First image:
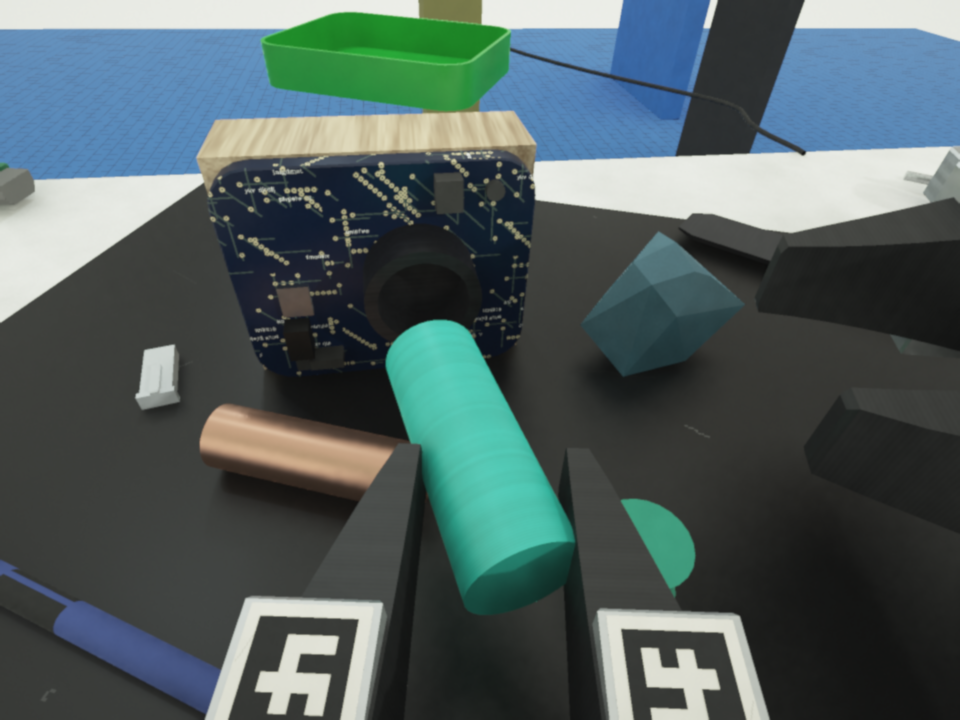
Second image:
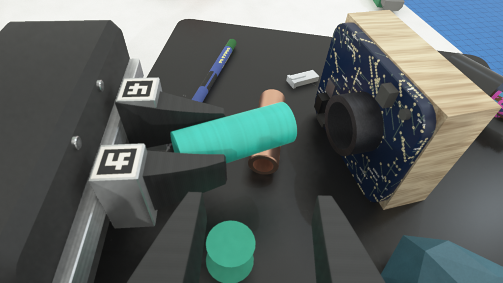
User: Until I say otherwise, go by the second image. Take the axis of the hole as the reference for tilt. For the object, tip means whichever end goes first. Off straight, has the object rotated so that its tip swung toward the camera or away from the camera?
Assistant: Away from the camera
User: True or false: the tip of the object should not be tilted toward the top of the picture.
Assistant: True
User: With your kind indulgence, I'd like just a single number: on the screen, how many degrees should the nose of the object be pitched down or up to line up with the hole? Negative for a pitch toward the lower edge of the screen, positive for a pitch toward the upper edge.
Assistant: -7°
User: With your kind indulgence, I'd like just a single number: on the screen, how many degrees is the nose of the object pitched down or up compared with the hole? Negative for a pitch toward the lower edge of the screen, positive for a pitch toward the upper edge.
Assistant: +7°
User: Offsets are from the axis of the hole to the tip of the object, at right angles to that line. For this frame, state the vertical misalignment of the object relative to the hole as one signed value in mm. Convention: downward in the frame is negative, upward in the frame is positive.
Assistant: +6 mm
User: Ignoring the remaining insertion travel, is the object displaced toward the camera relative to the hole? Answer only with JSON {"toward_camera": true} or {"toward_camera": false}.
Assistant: {"toward_camera": true}
